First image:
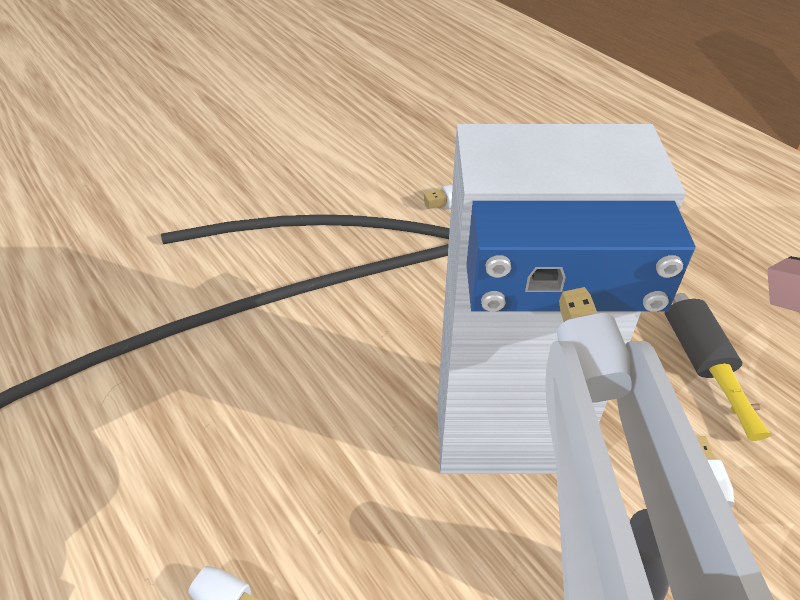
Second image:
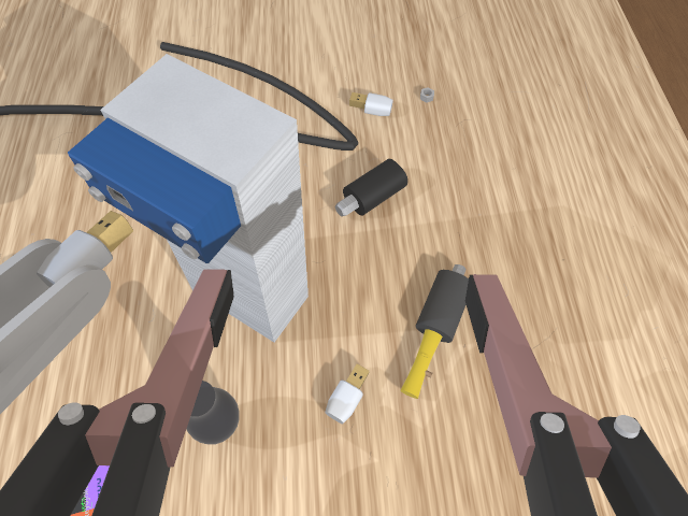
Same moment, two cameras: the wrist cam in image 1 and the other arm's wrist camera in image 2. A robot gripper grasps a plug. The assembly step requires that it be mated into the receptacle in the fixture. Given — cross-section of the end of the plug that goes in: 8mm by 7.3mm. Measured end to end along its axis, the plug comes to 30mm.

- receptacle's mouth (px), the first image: (546, 279)
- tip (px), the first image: (574, 299)
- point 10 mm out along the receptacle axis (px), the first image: (552, 307)
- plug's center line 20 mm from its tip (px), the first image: (594, 354)
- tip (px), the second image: (121, 220)
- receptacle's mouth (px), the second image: (118, 197)
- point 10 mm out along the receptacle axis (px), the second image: (97, 217)
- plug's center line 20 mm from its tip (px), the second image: (77, 261)
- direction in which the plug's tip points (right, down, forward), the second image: [0.50, -0.70, 0.51]
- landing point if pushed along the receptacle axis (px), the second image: (133, 207)
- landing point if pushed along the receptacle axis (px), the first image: (570, 282)
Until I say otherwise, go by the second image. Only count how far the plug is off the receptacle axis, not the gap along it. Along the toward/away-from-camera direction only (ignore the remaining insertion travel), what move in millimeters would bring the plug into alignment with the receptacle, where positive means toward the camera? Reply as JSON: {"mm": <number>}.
{"mm": -3.1}
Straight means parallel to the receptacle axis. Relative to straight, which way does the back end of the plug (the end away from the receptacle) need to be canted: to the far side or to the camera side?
Far side
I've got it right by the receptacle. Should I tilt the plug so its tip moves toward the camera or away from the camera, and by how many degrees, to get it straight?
Tip toward the camera, 6°
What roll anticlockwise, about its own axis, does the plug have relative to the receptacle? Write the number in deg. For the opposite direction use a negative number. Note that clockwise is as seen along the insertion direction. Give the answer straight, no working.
14
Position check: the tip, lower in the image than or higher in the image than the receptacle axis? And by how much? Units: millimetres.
5.9 mm lower
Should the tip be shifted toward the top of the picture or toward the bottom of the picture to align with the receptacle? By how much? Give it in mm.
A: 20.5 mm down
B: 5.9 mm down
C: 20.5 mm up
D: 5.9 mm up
D
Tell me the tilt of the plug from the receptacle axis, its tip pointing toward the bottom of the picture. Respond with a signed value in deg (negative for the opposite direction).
2
